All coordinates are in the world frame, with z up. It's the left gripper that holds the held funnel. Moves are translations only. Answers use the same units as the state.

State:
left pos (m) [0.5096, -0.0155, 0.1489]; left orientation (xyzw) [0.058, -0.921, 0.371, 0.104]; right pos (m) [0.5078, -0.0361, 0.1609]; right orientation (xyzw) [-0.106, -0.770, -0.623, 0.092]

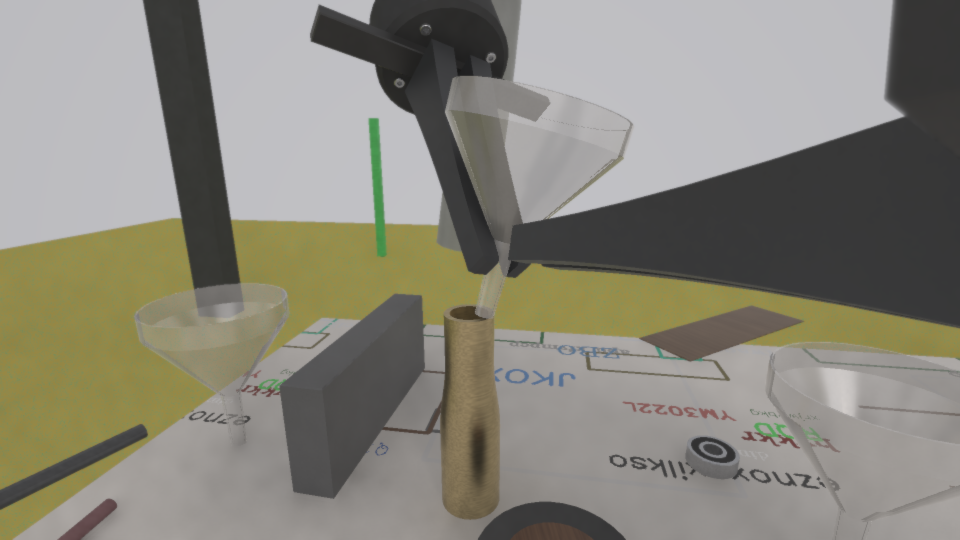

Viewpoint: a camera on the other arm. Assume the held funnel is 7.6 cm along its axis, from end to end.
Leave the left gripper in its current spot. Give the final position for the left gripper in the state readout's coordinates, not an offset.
[0.5096, -0.0155, 0.1489]
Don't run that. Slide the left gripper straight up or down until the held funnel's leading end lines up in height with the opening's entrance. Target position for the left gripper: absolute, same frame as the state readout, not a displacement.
[0.5096, -0.0155, 0.1479]
